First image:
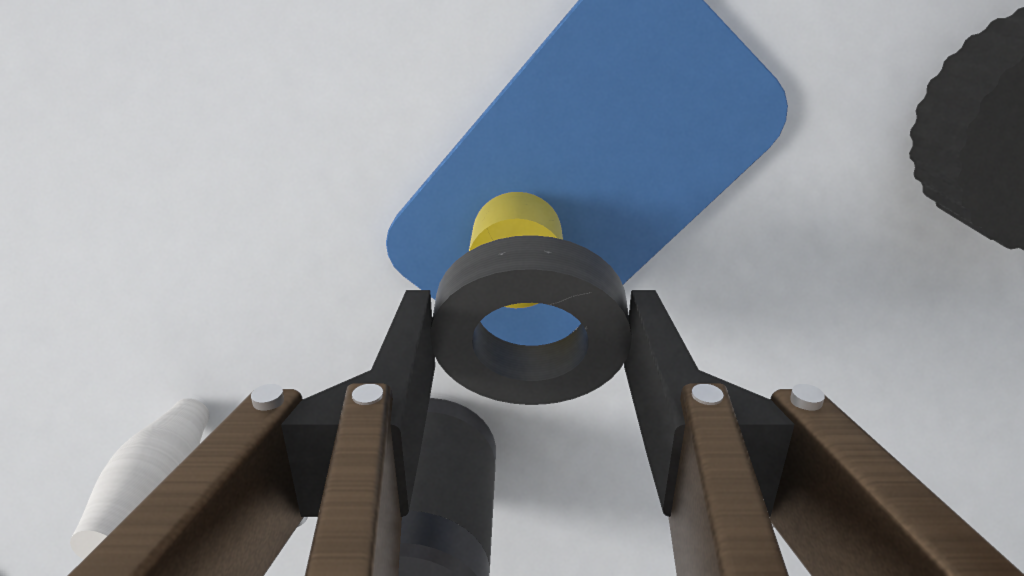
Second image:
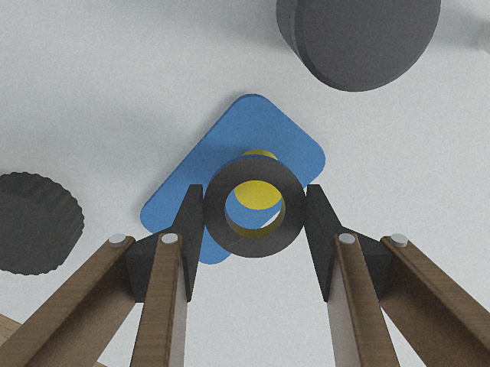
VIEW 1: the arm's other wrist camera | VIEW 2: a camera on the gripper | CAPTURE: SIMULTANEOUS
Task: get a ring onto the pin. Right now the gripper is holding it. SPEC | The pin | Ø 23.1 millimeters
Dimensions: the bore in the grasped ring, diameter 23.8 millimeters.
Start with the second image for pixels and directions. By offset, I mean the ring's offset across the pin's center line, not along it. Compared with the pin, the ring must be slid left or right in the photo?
Right
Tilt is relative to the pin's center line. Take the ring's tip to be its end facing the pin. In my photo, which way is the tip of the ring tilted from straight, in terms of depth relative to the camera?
Away from the camera
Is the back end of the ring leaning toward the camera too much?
Yes
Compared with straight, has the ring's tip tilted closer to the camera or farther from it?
Farther from the camera.
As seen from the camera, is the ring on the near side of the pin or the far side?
near
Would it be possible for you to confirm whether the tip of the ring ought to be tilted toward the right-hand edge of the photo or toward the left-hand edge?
It ought to be tilted toward the right-hand edge.
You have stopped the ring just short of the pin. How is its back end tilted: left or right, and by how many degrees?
Right, 2°
